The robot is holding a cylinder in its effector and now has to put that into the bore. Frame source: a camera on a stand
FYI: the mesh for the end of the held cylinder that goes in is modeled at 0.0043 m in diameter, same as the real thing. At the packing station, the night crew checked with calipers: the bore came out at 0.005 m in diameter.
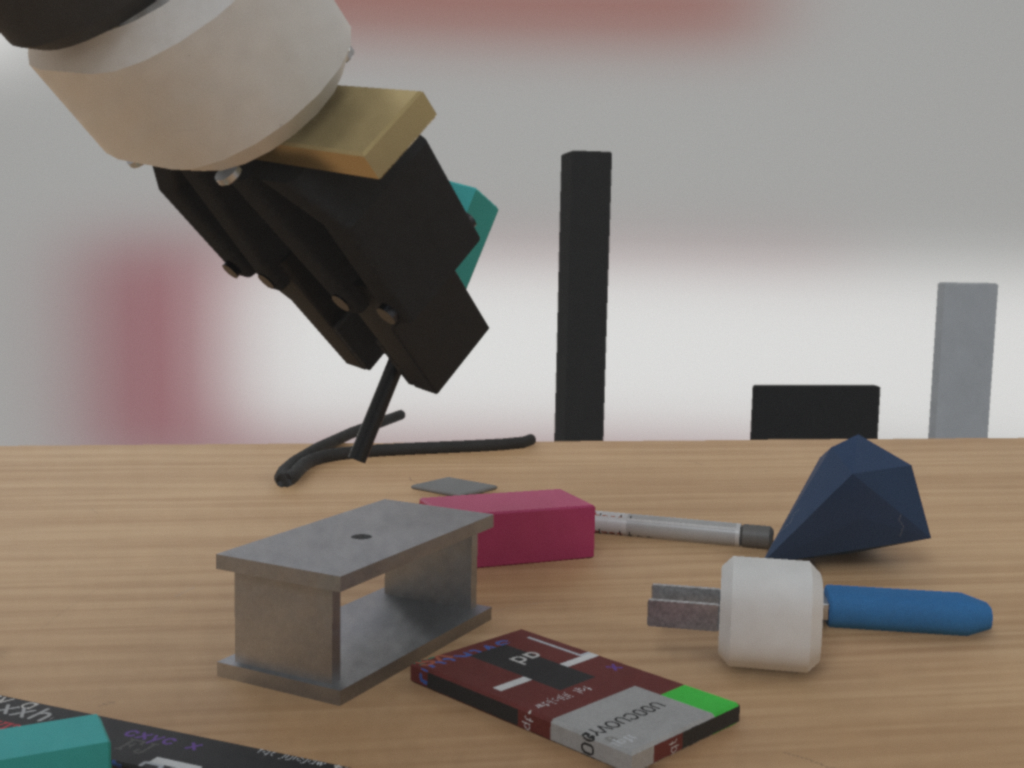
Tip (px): (356, 460)
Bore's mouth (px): (361, 536)
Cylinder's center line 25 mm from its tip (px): (396, 361)
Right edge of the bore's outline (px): (372, 536)
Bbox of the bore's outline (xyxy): [351, 534, 372, 539]
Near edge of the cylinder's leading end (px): (357, 460)
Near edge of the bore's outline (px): (361, 539)
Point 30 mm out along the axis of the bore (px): (362, 411)
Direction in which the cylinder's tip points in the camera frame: [-0.37, 0.93, -0.08]
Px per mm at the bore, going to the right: 4.3
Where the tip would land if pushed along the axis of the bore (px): (356, 537)
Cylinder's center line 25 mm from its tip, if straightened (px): (357, 353)
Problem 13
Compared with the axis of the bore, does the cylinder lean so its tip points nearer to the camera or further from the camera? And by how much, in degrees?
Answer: 8.8° nearer
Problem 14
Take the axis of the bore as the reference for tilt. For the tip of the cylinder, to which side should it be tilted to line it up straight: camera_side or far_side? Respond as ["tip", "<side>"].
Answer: ["tip", "far_side"]
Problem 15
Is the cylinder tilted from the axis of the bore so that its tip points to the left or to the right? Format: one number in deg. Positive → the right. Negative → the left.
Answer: -21.8
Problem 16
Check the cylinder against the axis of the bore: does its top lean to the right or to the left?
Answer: Right
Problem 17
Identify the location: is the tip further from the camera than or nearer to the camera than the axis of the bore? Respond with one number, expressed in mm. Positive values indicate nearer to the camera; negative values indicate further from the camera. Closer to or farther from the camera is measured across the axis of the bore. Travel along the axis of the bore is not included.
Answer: +1
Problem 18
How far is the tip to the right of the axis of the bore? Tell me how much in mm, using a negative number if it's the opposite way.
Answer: -1
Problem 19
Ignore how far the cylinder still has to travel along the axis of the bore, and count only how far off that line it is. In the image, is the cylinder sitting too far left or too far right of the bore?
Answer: Left
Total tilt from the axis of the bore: 23.4°
